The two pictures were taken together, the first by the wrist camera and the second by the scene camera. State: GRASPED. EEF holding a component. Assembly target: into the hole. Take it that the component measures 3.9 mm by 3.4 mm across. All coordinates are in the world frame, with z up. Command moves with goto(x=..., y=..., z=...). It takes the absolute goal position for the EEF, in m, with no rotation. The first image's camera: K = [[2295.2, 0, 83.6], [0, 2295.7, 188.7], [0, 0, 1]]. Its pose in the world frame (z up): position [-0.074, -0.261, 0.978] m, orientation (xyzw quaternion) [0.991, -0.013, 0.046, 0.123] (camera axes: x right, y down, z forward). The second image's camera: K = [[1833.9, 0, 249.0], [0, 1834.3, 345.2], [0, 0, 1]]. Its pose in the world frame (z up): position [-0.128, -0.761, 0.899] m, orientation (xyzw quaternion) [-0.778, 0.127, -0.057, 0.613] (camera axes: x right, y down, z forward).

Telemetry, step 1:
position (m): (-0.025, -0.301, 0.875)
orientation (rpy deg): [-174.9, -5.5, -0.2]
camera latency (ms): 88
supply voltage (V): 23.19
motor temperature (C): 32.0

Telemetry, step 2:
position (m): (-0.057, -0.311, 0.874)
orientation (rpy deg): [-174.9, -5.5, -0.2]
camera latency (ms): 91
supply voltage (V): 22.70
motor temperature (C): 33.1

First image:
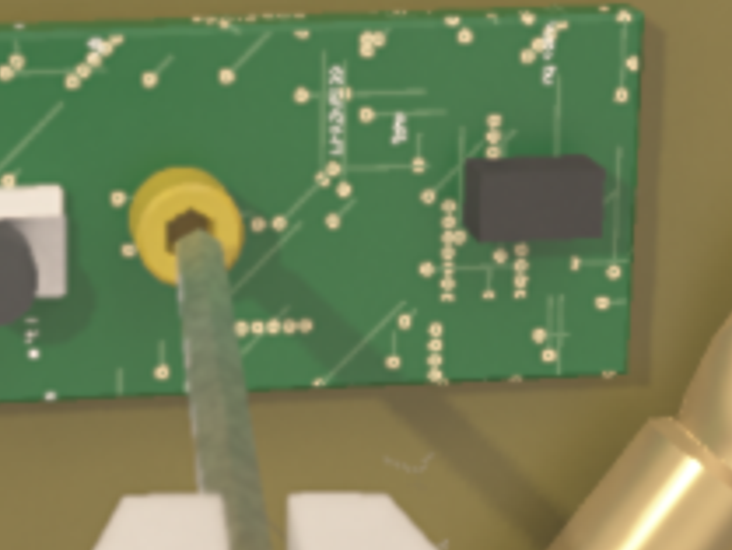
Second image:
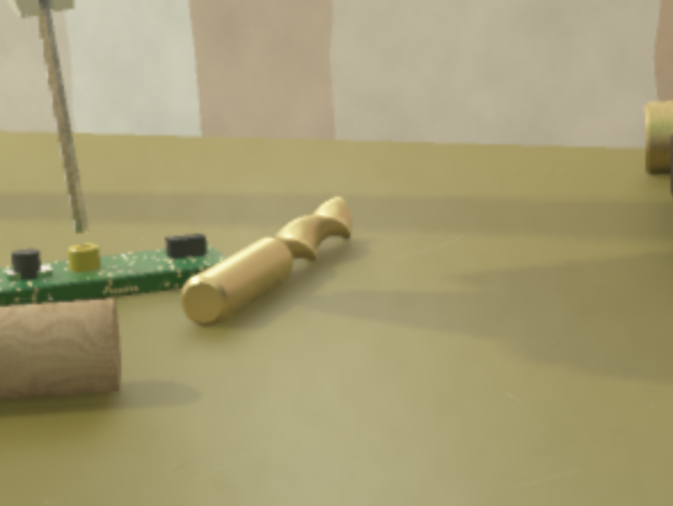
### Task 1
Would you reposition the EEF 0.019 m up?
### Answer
goto(x=-0.057, y=-0.311, z=0.893)
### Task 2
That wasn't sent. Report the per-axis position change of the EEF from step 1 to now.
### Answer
(-0.032, -0.010, -0.001)
